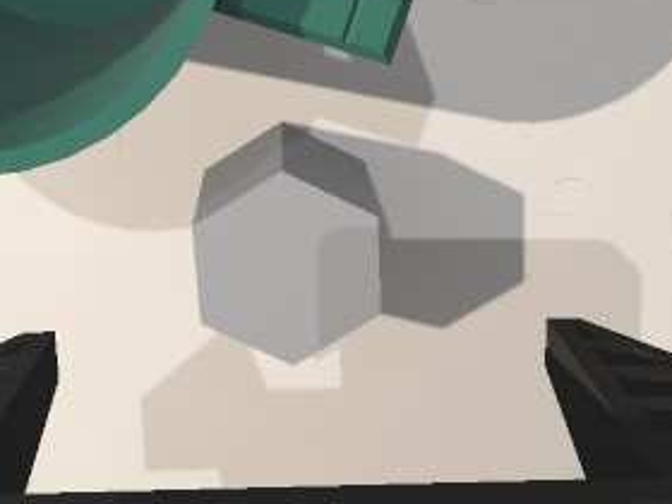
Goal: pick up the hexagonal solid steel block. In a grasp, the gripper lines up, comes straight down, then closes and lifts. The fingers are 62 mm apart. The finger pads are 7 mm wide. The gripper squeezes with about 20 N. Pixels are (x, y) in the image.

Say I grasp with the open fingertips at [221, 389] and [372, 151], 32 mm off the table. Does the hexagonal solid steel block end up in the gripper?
Yes
